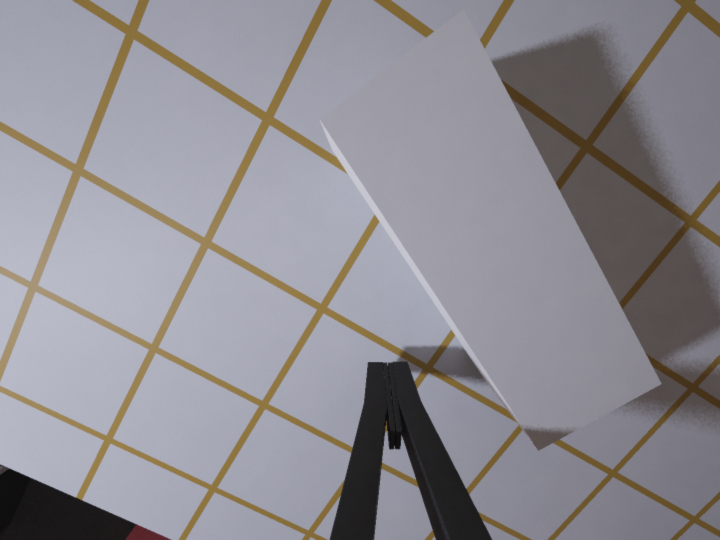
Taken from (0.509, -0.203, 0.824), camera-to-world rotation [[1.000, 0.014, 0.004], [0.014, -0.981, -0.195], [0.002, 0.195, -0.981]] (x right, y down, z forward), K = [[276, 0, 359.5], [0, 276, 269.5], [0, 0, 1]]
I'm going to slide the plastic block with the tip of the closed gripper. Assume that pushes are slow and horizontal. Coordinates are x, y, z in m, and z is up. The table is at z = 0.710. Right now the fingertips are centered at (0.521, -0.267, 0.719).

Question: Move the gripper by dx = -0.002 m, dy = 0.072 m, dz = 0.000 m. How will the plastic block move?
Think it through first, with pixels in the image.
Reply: The push goes from (387, 371) to (388, 192).
In the image, it goes mostly up.
The center of mass is at (480, 255). Projected to the push's height, it's at (470, 252).
The push's line passes left of the center of mass.
Pushing up, left of the center of mass, turns it clockwise.
Answer: It slides, and turns clockwise by about 15° (seen from above).

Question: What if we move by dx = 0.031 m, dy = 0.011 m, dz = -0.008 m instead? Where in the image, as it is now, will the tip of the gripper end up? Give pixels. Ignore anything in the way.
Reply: (456, 338)

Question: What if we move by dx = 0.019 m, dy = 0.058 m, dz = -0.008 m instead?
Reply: (437, 230)

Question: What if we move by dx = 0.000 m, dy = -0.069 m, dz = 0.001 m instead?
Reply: (382, 509)
